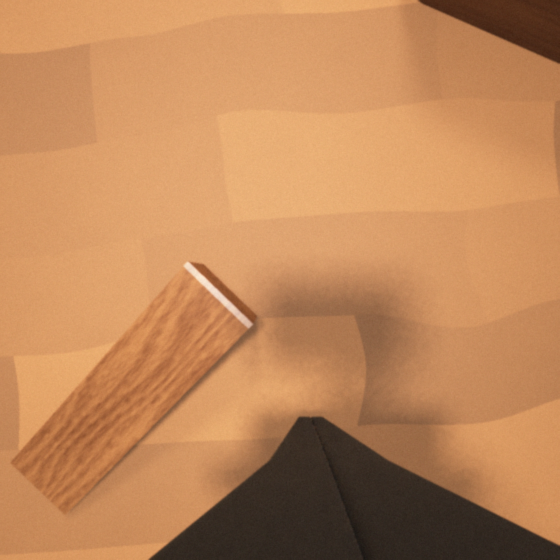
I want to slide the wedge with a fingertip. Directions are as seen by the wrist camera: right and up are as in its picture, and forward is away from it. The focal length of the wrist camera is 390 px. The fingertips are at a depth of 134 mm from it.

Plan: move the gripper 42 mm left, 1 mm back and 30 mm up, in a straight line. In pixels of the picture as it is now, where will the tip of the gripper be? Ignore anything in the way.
(187, 350)

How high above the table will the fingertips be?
12 mm

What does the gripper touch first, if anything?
The wedge
